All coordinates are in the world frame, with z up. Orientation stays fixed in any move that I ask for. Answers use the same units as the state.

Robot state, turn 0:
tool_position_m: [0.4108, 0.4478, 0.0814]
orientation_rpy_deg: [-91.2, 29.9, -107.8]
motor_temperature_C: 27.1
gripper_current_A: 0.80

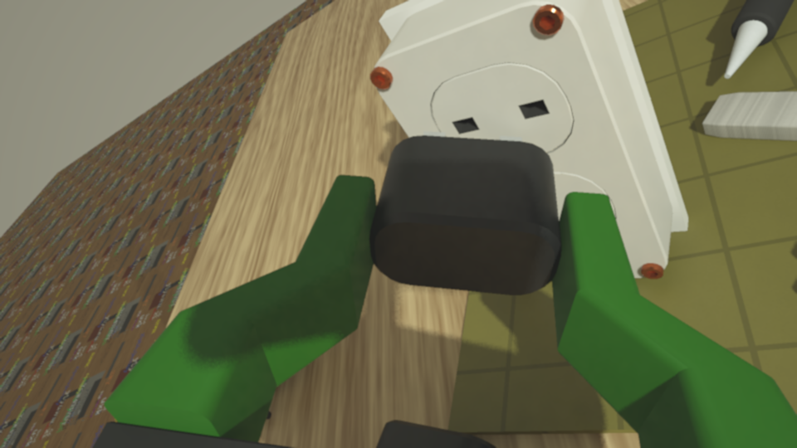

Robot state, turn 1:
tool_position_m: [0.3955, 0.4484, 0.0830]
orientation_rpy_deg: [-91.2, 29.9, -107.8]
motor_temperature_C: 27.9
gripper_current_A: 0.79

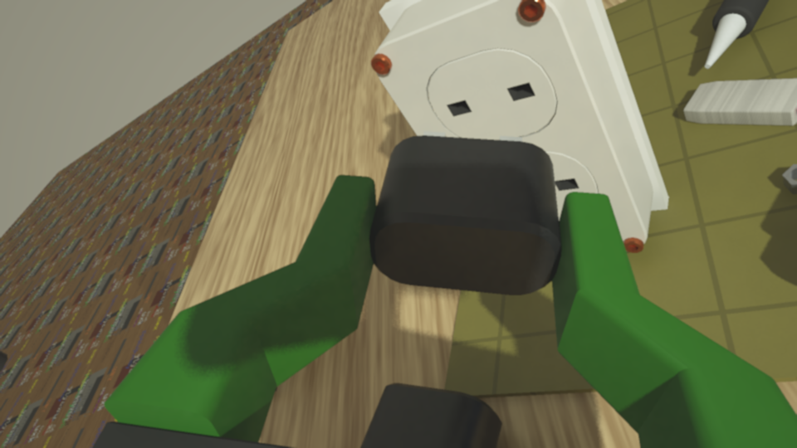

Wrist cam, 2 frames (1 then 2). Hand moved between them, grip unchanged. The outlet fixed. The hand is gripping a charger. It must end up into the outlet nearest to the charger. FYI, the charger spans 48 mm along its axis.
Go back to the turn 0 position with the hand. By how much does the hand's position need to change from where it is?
[0.0153, -0.0006, -0.0016]
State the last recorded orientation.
[-91.2, 29.9, -107.8]
